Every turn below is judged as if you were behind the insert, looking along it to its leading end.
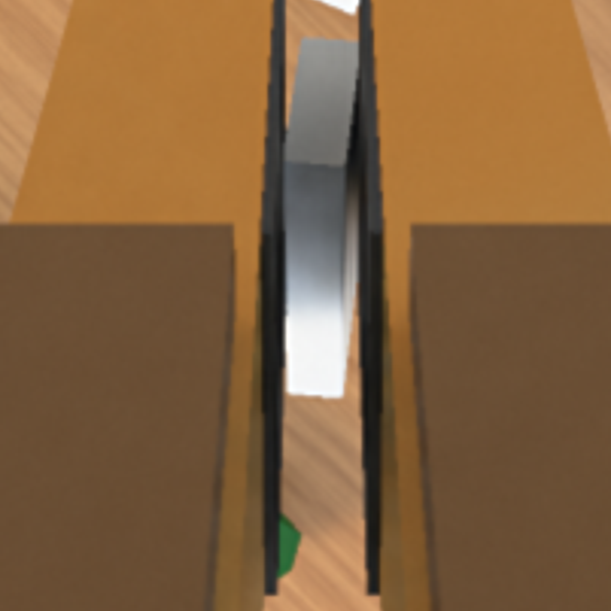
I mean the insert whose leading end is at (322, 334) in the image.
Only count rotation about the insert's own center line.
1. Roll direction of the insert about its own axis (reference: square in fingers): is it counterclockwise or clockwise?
Clockwise
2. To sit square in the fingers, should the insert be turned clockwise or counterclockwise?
Counterclockwise
